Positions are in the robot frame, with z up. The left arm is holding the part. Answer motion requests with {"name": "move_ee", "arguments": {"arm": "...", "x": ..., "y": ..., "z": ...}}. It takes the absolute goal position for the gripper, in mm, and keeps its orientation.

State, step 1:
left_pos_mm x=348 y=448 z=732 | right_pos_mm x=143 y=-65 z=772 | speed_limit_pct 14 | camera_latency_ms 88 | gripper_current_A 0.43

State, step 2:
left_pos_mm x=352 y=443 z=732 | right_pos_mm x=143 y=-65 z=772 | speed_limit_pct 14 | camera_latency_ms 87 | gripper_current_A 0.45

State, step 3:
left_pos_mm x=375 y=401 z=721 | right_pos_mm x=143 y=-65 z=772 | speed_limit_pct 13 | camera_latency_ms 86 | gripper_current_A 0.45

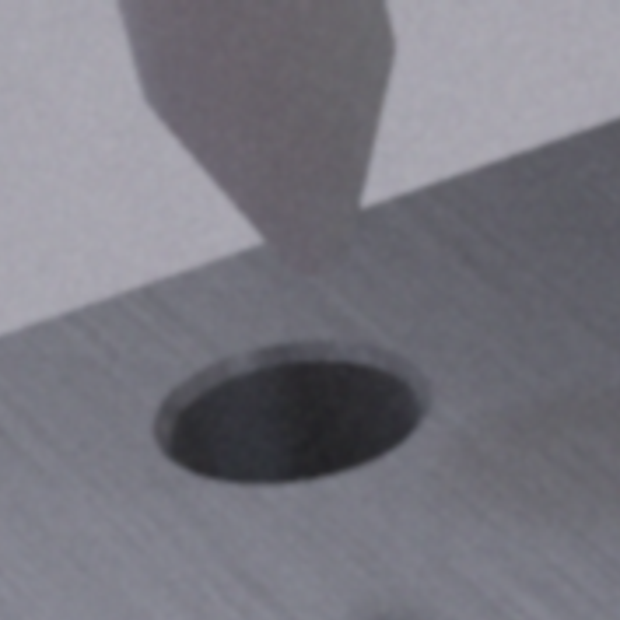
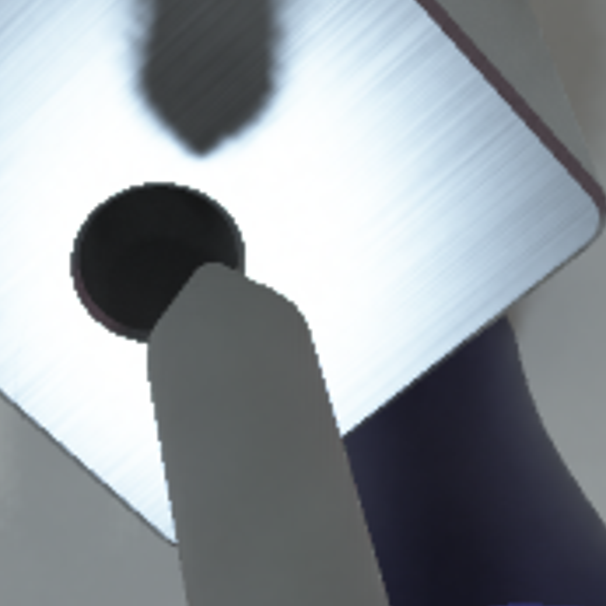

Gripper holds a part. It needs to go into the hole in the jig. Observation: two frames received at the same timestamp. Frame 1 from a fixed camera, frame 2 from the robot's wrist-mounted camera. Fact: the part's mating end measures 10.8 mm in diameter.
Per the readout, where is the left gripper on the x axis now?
375
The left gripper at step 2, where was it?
x=352 y=443 z=732
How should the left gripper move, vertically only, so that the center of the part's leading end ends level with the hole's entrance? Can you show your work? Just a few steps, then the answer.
Now at x=375 y=401 z=721
Move by x=0 y=0 z=-10
x: 375 + 0 = 375
y: 401 + 0 = 401
z: 721 - 10 = 711
=> {"name": "move_ee", "arguments": {"arm": "left", "x": 375, "y": 401, "z": 711}}
